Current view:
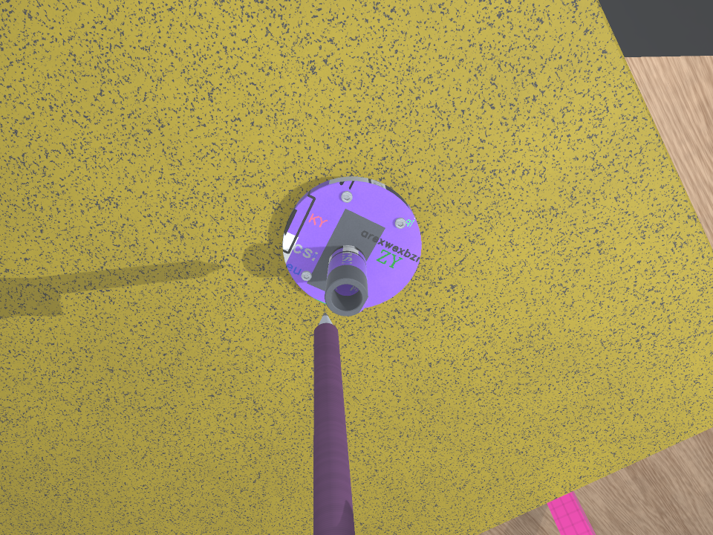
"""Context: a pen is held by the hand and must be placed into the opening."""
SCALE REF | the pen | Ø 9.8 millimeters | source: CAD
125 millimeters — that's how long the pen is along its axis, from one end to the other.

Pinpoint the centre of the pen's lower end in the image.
(325, 313)
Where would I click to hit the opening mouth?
(346, 298)
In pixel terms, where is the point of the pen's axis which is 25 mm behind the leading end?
(326, 350)
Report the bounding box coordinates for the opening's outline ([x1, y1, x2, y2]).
[331, 284, 361, 311]
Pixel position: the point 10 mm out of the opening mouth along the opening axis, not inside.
(346, 309)
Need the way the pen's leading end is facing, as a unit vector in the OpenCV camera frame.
[-0.09, -0.46, 0.88]
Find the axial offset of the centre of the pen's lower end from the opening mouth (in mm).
9.6
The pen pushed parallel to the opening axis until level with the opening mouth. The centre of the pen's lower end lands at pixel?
(326, 302)
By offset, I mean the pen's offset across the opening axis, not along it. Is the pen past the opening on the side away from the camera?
Yes
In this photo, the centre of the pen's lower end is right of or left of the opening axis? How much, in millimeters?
8.8 mm left
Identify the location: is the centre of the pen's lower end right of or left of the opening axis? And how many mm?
8.8 mm left
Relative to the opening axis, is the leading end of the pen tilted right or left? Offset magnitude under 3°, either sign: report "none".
left
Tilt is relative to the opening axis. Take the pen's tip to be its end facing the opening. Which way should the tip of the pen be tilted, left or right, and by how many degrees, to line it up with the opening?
Right, 5 degrees
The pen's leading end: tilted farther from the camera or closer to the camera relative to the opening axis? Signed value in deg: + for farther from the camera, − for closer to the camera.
-2
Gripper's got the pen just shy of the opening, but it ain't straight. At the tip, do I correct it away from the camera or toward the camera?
Away
